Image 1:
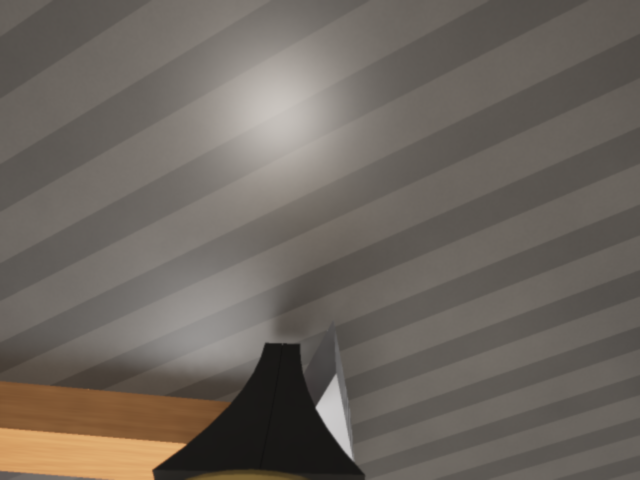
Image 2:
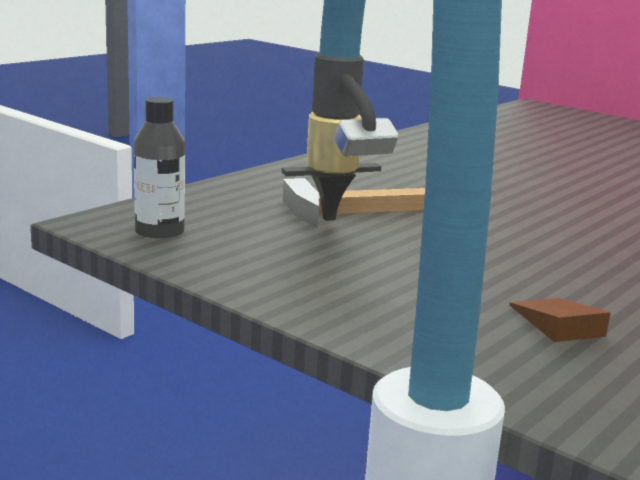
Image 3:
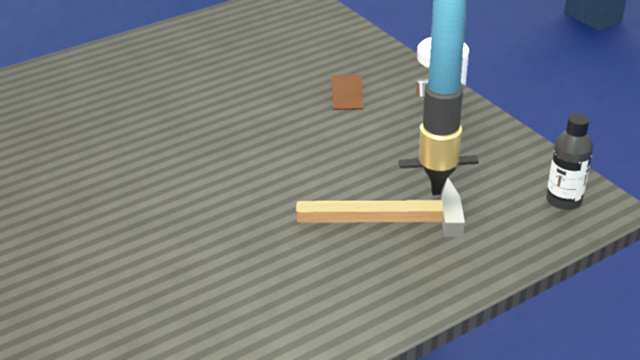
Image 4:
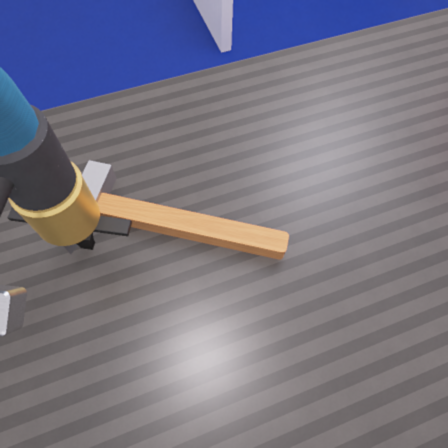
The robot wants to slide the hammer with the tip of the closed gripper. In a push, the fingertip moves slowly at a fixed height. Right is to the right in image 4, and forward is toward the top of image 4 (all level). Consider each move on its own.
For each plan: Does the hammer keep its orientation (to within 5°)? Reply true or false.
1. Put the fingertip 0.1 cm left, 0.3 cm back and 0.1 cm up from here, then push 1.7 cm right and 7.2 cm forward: false
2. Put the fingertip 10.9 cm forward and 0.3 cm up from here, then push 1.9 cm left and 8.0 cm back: false
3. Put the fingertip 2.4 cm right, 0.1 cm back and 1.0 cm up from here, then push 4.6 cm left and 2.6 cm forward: false
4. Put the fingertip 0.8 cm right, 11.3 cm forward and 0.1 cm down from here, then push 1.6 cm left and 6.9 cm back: false
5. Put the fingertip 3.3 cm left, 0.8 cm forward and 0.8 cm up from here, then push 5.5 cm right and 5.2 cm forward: false
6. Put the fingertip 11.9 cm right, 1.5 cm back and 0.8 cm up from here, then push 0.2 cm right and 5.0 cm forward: false
